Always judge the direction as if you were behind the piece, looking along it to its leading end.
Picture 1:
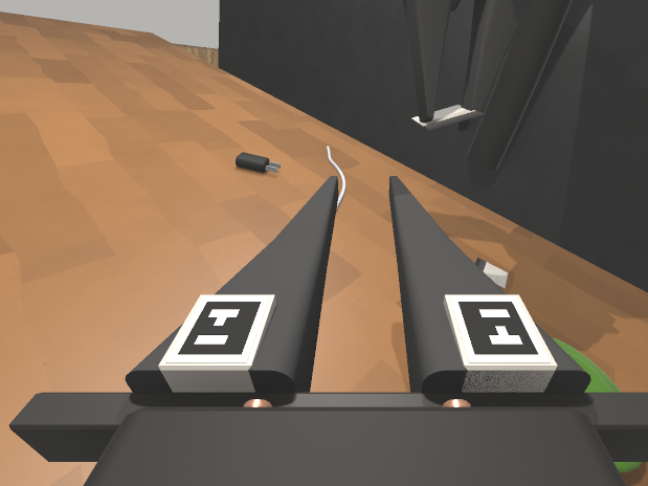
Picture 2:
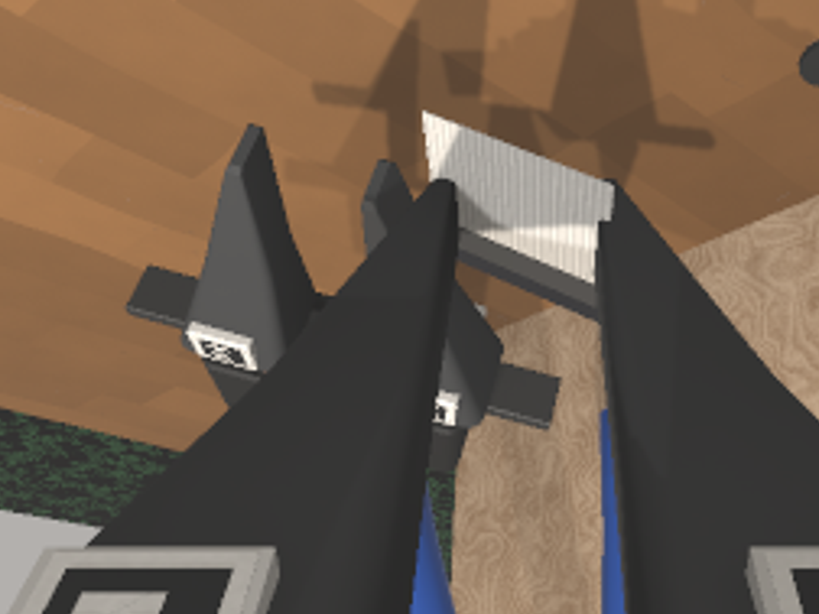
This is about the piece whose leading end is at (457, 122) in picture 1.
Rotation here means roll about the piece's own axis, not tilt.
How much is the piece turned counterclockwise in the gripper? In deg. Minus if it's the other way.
-27.7
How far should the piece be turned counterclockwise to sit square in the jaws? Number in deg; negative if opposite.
+27.7
